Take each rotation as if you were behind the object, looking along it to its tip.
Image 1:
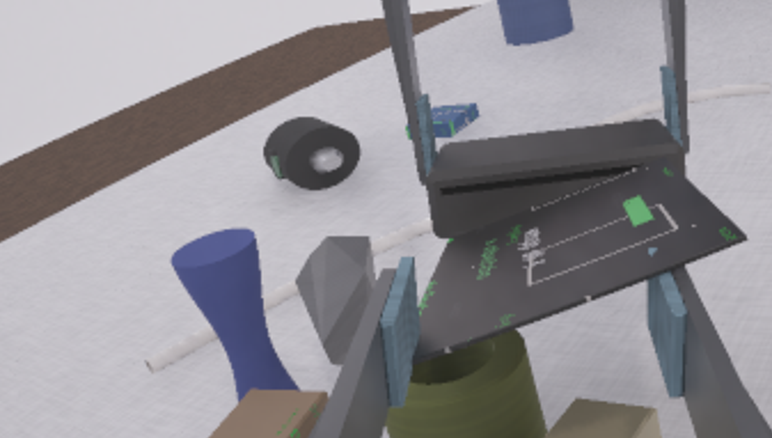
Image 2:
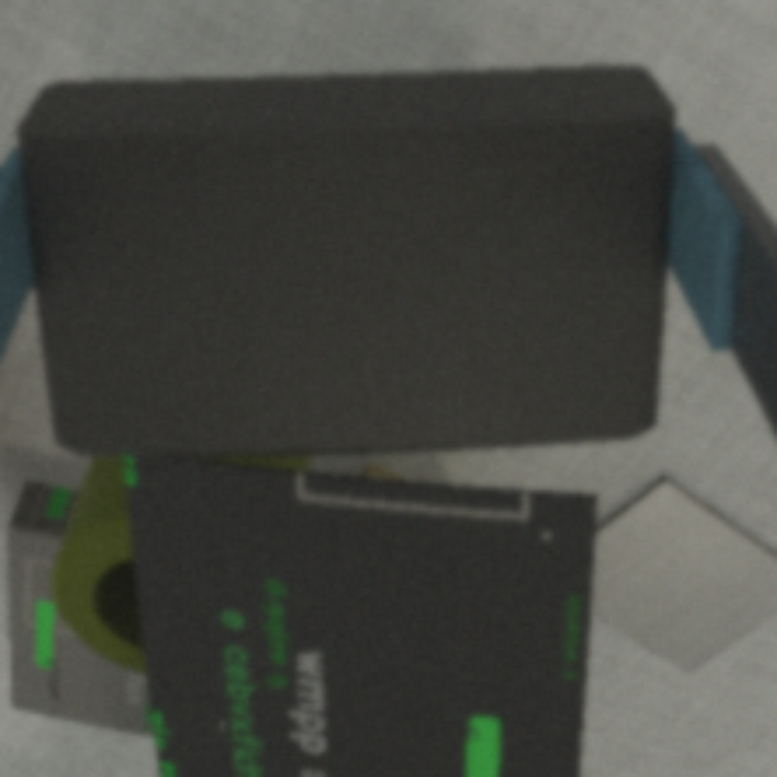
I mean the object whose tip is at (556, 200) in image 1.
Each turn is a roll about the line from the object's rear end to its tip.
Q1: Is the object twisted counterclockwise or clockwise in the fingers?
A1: Counterclockwise
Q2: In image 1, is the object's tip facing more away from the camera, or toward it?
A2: Away
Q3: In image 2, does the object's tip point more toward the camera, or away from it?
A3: Toward
